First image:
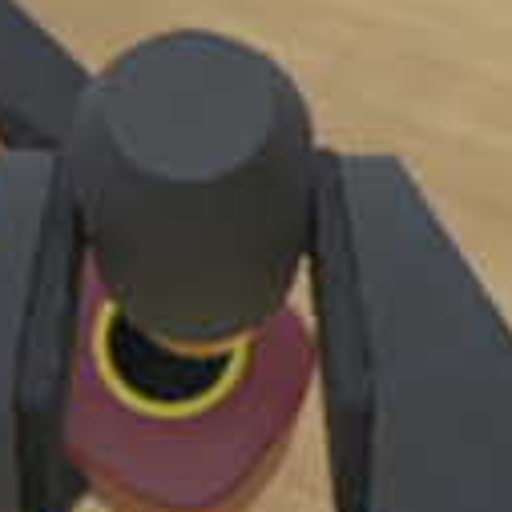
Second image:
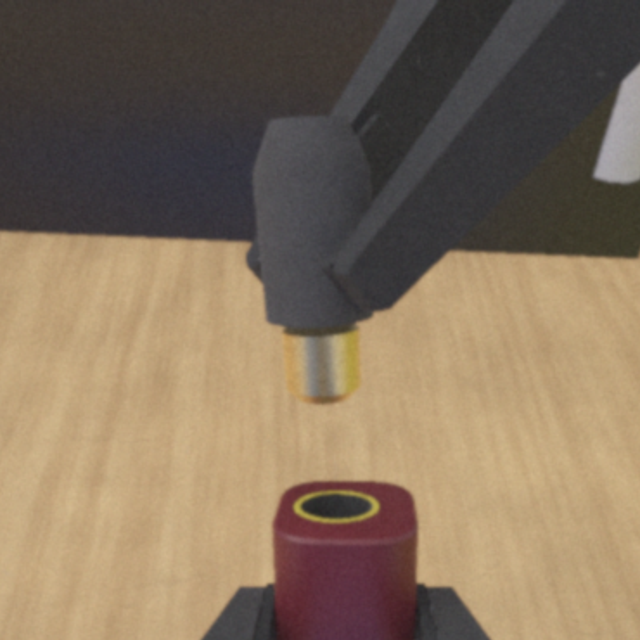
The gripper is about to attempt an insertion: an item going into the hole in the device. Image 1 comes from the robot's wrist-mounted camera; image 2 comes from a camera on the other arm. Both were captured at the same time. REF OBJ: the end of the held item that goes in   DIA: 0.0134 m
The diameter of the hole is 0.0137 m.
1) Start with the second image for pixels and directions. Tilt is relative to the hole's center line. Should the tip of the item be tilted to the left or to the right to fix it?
The tip should be tilted to the left.
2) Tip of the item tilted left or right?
Right
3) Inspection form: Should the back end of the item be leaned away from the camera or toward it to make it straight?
The back end should be leaned 3° away from the camera.
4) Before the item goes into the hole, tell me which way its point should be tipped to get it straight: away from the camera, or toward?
Toward
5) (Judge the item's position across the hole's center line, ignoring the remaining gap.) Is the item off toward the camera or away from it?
away
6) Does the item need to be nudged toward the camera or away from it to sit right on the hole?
Toward it
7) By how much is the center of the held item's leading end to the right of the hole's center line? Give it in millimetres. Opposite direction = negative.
-2.0
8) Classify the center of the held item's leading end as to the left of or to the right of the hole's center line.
left
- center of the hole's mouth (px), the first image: [170, 340]
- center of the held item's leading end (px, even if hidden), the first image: [201, 291]
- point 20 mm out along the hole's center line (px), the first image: [167, 294]
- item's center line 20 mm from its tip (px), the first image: [196, 218]
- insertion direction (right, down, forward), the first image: [0.00, 0.40, 0.92]
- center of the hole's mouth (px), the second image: [336, 505]
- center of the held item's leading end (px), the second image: [324, 396]
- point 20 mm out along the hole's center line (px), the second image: [336, 400]
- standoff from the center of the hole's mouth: 20.1 mm
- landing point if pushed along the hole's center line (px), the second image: [325, 501]
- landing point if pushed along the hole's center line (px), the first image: [200, 337]
